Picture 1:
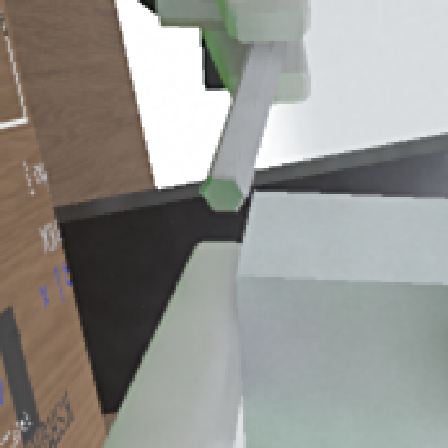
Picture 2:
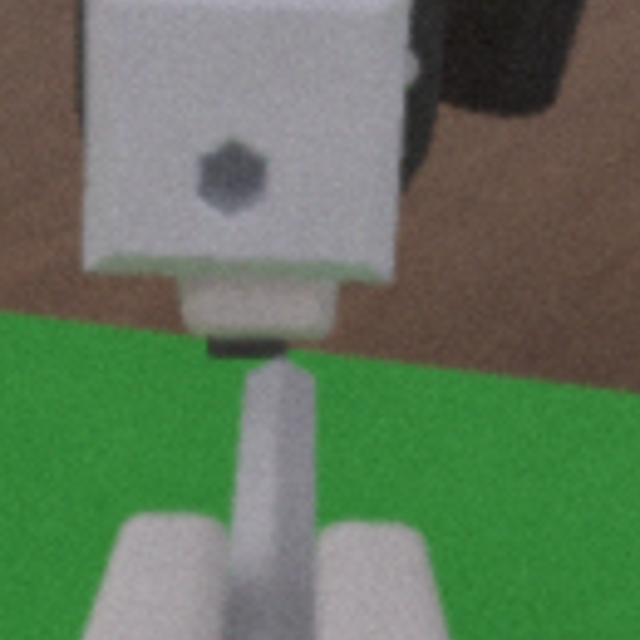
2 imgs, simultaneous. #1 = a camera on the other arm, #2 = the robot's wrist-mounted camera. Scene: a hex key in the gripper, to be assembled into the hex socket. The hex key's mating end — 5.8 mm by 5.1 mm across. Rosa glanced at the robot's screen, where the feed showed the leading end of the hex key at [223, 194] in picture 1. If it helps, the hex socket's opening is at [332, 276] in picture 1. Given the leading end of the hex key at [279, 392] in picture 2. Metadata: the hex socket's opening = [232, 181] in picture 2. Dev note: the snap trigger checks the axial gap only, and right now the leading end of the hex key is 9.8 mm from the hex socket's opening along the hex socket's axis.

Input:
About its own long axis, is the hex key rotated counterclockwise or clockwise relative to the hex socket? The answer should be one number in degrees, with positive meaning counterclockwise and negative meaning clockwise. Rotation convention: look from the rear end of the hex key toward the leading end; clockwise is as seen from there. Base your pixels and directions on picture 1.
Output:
0
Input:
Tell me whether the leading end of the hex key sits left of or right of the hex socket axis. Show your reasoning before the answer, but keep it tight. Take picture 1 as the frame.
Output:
Leading end at [223, 194], hex socket at [332, 276]
Gap along the axis ≈ 9.8 mm
Pushed straight in, it lands at [211, 243]
Its miss has a component of 124.3 px left
Scale that way ≈ 8.83 px/mm
Offset = 124.3 / 8.83 = 14.1 mm
Answer: Left
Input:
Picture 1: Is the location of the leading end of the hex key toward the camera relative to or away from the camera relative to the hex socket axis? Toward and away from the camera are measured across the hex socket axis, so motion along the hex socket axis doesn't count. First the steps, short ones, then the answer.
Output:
Picture 1: leading end at [223, 194], hex socket at [332, 276]
Picture 2: leading end at [279, 392], hex socket at [232, 181]
Let g be the gap along the axis, d the offset away from picture 1's camera, and s the offset to the right in picture 1
s ≈ -14.1 mm
In picture 1 it looks 8.6 mm out along the axis: 0.62 g - 0.78 d - 0.07 s = 8.6
In picture 2 it looks 4.2 mm across the axis (right is positive): -0.99 d - 0.16 s = 4.2
Solving: g = 9.8 mm, d = -2.0 mm
Answer: Toward
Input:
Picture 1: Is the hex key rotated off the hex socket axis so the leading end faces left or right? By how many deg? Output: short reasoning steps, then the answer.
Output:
Leading end at [223, 194]
30 mm back along its center line: [257, 82]
If it were straight, that would be at [253, 77]
The difference has a component of 4.6 px right
At about 7.08 px/mm, that's 4.6 / 7.08 = 0.6 mm
Its rear end leans asin(0.6 / 30) = 1° that way, so its leading end points left
Answer: 1 deg left
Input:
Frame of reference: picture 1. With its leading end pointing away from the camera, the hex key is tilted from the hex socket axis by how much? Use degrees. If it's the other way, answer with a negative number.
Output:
-1
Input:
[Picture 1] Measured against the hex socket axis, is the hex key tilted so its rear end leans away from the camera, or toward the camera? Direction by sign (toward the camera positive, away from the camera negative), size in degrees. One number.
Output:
-1
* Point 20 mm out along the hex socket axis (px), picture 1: [341, 181]
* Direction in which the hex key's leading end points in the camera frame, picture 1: [-0.04, 0.55, -0.83]
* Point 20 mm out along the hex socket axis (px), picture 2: [229, 253]
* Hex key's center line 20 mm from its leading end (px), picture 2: [274, 489]
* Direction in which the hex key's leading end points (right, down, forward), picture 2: [0.03, -0.36, 0.93]
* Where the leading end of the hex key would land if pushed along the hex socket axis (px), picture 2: [278, 350]
